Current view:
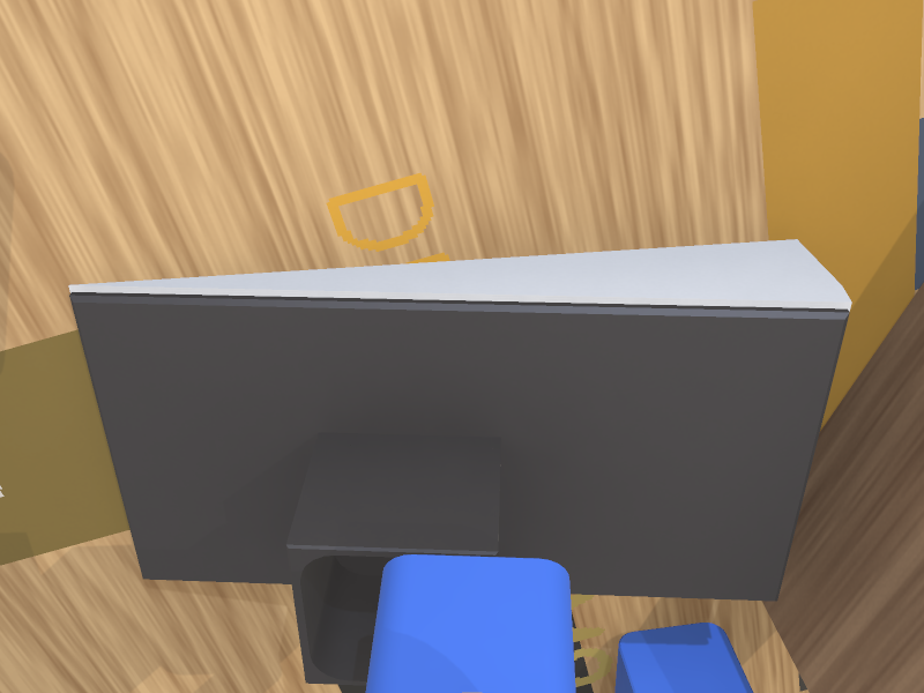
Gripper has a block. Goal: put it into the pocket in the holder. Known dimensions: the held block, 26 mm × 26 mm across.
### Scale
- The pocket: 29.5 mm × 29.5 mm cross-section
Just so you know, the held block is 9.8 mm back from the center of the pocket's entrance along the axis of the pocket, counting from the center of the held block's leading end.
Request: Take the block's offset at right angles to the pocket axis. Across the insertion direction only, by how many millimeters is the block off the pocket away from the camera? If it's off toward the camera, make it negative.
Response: -14.9 mm
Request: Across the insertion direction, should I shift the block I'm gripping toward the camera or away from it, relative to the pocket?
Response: I should shift it away from the camera.
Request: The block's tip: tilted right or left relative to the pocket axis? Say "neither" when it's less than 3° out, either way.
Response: neither
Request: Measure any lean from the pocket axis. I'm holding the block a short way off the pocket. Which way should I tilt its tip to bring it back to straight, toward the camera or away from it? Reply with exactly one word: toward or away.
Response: away
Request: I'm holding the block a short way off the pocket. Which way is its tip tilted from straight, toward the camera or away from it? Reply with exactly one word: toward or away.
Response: toward
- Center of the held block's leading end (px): (475, 614)
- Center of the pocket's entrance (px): (395, 623)
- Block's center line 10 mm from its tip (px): (473, 675)
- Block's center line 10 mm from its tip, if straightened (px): (472, 671)
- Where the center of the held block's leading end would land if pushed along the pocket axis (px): (478, 564)
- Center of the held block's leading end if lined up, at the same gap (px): (388, 673)
